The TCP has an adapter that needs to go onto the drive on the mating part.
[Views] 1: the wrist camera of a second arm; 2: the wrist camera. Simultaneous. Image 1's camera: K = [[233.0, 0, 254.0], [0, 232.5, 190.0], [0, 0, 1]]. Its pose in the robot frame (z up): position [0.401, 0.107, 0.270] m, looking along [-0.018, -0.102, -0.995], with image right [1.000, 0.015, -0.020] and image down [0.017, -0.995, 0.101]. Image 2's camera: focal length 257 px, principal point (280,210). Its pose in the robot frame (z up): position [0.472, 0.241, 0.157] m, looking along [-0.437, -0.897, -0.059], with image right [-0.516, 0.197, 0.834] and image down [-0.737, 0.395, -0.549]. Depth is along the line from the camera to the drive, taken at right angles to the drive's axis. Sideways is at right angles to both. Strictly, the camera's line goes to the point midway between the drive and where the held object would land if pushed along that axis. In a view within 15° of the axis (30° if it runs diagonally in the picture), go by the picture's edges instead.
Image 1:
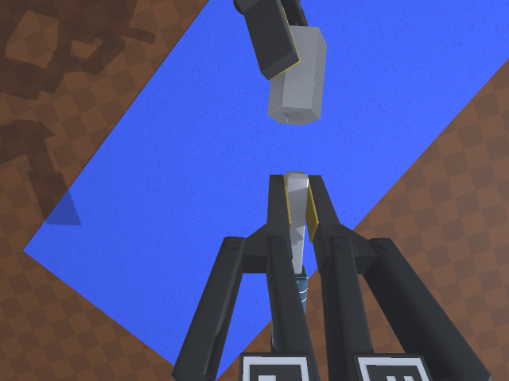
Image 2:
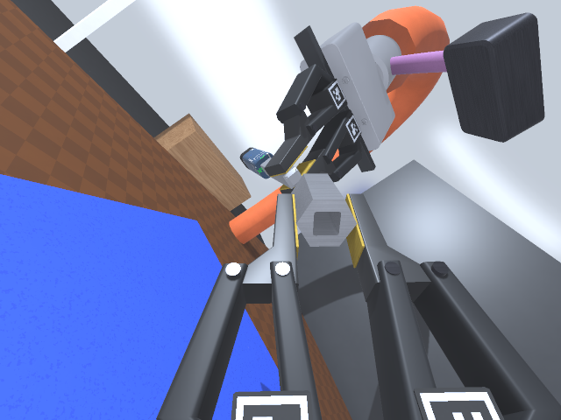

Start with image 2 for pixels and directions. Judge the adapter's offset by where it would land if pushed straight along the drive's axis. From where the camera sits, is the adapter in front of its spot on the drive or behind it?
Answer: behind

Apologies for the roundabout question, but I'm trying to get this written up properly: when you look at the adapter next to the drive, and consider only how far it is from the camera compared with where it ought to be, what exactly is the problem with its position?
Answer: It's too far from the camera

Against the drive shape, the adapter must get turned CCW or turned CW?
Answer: CCW

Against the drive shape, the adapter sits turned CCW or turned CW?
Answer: CW
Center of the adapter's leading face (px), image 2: (314,193)
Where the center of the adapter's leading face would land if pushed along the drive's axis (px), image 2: (294,183)
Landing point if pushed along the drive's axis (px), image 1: (290,171)

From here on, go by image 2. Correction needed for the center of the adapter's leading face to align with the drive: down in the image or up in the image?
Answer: Up

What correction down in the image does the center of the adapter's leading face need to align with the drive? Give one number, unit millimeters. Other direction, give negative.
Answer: -2.4
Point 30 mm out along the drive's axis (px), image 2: (320,190)
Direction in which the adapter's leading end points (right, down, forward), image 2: [-0.02, -0.41, 0.91]
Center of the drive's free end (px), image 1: (296,172)
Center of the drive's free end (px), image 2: (294,178)
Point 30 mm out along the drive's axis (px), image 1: (300,101)
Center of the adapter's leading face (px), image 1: (293,116)
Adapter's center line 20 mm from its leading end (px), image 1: (298,71)
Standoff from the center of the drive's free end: 23.7 mm

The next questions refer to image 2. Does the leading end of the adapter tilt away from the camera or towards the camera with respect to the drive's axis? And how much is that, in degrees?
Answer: 14.0° away

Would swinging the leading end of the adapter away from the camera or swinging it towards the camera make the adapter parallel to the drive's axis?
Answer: Towards
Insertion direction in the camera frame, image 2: [-0.34, -0.29, 0.89]
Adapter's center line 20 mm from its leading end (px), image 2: (321,209)

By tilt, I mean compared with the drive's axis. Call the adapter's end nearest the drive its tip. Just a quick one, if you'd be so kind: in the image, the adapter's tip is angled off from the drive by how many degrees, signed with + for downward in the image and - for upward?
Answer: -14.1°

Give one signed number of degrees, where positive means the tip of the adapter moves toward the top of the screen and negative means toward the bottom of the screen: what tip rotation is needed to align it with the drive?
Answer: -14.1

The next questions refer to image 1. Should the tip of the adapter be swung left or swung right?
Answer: It should be swung right.

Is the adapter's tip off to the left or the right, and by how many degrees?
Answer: The left, 2.0°
